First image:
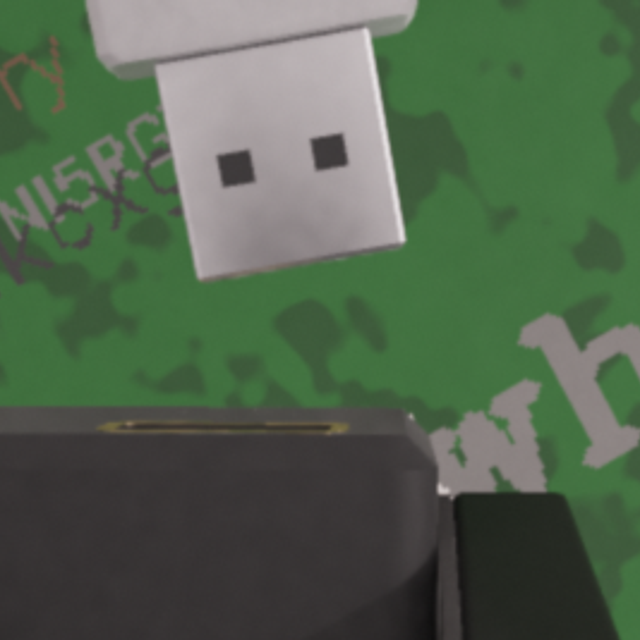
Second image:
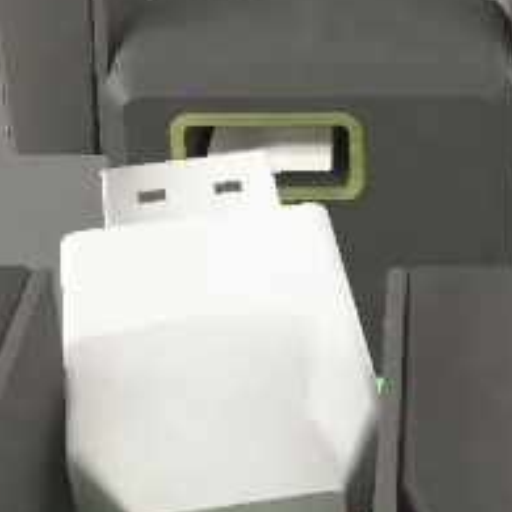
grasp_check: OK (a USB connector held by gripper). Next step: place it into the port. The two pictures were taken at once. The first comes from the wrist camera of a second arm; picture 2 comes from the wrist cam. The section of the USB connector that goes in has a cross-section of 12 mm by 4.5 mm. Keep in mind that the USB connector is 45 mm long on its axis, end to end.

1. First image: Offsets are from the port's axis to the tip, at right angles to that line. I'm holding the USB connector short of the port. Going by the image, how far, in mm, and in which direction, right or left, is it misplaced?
4.7 mm, right
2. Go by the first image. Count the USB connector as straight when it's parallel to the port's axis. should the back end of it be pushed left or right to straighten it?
right
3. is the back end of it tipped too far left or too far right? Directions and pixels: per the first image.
left
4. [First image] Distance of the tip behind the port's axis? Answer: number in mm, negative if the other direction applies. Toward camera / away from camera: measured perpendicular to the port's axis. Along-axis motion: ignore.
-2.2
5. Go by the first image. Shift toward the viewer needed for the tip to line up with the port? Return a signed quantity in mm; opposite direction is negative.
-2.2
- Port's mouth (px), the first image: (225, 427)
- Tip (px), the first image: (302, 265)
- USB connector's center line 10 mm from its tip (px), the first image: (268, 85)
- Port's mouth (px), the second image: (267, 157)
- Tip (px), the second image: (188, 186)
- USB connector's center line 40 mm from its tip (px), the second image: (236, 491)
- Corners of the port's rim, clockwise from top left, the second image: (182, 125), (348, 124), (351, 187), (188, 188)
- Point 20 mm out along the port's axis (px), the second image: (244, 276)
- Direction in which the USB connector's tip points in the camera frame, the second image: [-0.20, -0.56, 0.81]
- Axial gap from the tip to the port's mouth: 9.5 mm
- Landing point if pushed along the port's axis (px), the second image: (203, 134)
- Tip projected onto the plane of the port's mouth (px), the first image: (304, 430)
